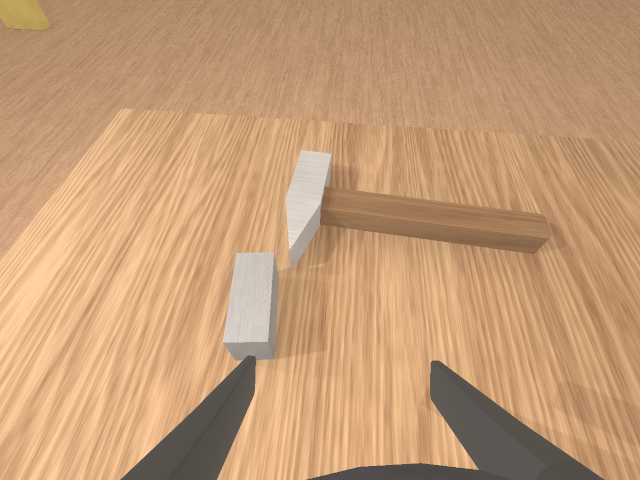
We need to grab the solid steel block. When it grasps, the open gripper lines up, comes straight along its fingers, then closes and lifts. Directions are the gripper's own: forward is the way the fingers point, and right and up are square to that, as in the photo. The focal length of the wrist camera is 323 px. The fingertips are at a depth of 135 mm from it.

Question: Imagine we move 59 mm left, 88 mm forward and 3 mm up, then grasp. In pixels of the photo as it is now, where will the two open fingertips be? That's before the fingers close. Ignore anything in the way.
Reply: (196, 316) and (302, 319)

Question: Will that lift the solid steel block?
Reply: Yes
